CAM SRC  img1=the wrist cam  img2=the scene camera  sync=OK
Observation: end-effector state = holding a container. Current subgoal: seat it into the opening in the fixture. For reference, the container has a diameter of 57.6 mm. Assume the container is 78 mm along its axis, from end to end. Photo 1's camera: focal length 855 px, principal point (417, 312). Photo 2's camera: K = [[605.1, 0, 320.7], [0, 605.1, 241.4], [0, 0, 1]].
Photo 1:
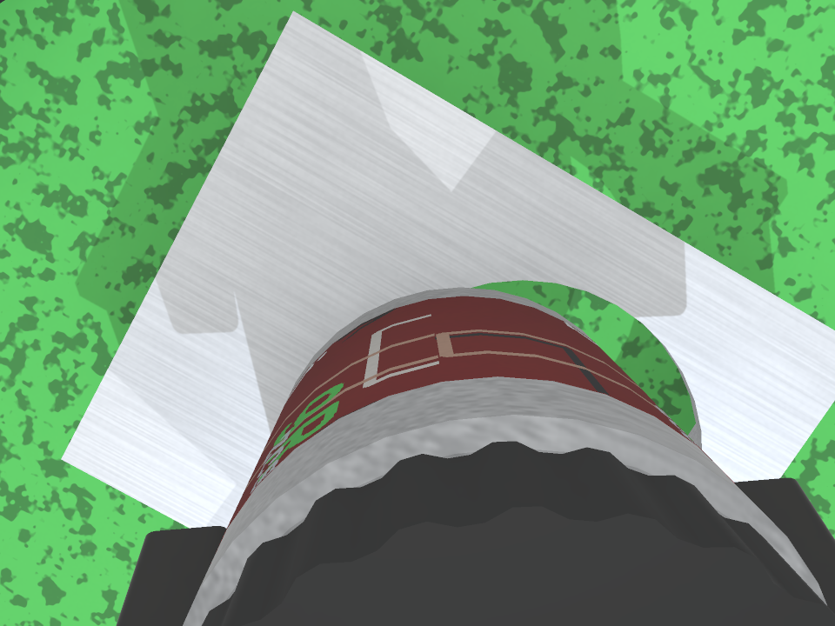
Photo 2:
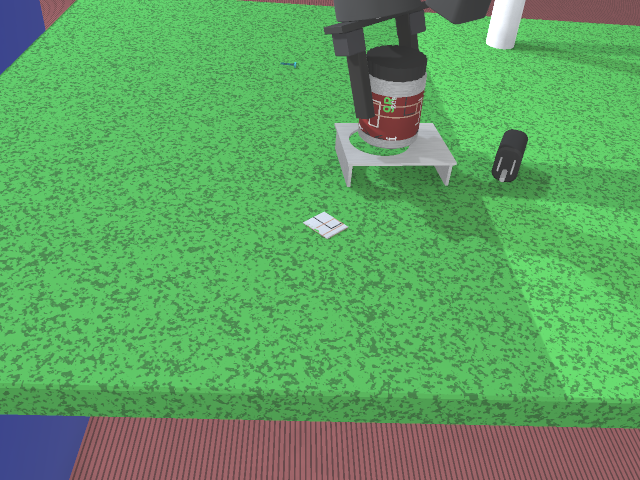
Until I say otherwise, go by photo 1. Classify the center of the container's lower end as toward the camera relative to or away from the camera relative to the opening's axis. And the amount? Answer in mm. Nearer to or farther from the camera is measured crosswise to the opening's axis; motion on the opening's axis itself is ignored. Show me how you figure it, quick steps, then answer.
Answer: Photo 1: leading end at (458, 465), opening at (519, 459)
Photo 2: leading end at (387, 134), opening at (379, 140)
Let g be the gap along the axis, d the offset away from photo 1's camera, and s the offset to the right in photo 1
s ≈ -9.7 mm
In photo 1 it looks -1.3 mm out along the axis: 0.36 g + 0.93 d + 0.09 s = -1.3
In photo 2 it looks 6.5 mm out along the axis: 0.89 g + 0.26 d - 0.38 s = 6.5
Solving: g = 3.7 mm, d = -1.9 mm
Answer: Toward, 1.9 mm
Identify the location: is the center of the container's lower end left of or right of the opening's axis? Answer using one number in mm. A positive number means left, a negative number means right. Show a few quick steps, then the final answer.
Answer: Leading end at (458, 465), opening at (519, 459)
Gap along the axis ≈ 3.8 mm
Pushed straight in, it lands at (458, 457)
Its miss has a component of 59.8 px left
Scale that way ≈ 6.18 px/mm
Offset = 59.8 / 6.18 = 9.7 mm
Answer: +9.7
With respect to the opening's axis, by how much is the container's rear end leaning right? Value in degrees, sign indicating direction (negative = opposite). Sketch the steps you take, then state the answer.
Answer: Leading end at (458, 465)
30 mm back along its center line: (473, 554)
If it were straight, that would be at (463, 554)
The difference has a component of 10.1 px right
At about 8.11 px/mm, that's 10.1 / 8.11 = 1.2 mm
Its rear end leans asin(1.2 / 30) = 2° that way, so its leading end points left
Answer: +2
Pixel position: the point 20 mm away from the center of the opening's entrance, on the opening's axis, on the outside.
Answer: (532, 511)
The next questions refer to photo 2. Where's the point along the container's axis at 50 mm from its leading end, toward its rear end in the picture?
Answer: (393, 86)
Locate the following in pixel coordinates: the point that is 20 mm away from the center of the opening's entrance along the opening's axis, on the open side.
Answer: (381, 121)
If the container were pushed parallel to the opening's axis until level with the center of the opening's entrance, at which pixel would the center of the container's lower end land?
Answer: (386, 138)
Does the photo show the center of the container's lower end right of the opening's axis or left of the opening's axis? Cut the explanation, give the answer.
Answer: Right
